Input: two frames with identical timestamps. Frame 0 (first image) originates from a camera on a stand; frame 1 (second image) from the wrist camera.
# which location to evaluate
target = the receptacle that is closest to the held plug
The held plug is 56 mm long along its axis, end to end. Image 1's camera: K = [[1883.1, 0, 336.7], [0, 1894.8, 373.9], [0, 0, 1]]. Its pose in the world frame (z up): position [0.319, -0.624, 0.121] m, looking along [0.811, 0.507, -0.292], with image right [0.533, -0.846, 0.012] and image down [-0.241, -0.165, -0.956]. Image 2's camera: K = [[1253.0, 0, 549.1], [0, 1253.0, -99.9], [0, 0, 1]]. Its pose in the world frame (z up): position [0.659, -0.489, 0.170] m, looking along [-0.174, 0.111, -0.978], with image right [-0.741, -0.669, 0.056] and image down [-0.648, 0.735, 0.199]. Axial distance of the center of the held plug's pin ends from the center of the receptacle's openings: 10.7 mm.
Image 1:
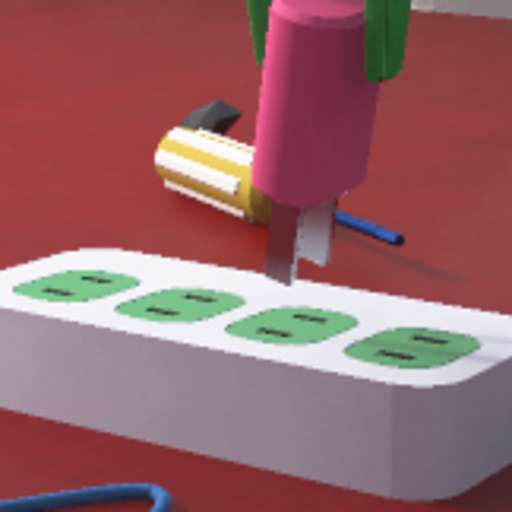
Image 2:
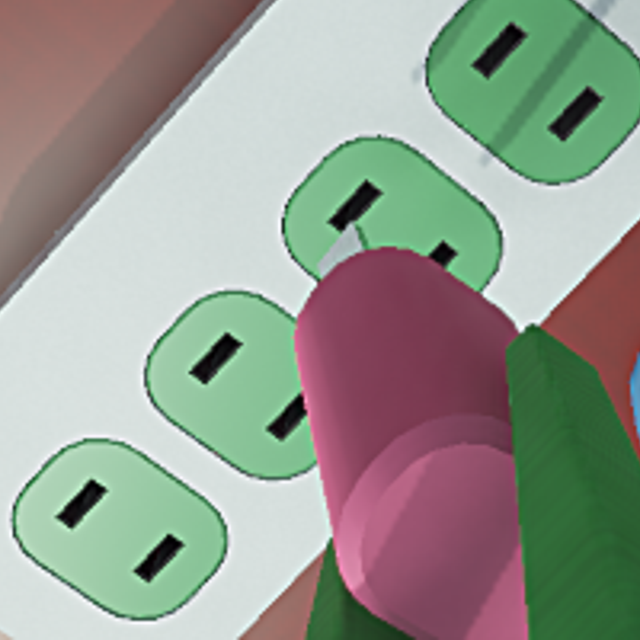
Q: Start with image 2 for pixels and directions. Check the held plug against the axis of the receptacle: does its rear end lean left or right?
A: right
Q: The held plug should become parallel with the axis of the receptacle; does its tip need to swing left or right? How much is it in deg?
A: right, 13 deg
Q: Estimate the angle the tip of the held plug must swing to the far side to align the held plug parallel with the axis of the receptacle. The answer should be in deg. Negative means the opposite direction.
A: -7
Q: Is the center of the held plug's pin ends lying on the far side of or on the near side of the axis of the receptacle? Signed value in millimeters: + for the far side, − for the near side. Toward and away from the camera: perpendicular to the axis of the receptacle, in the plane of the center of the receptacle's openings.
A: -0.6
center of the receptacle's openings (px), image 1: (292, 325)
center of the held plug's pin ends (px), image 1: (296, 271)
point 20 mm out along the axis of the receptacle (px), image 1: (293, 225)
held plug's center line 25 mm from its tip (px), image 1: (312, 153)
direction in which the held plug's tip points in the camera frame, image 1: [-0.13, 0.86, 0.49]
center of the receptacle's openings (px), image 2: (393, 237)
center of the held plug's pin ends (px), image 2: (381, 273)
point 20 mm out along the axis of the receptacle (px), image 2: (381, 320)
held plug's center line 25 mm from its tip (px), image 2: (421, 373)
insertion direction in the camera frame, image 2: [-0.06, -0.20, 0.98]
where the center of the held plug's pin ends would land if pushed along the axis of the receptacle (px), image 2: (387, 232)
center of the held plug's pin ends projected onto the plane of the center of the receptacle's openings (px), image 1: (296, 324)
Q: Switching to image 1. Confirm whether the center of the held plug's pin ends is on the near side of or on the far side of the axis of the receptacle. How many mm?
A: far side, 0.8 mm
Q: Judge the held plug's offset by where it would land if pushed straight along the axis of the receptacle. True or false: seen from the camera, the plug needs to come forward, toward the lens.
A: True
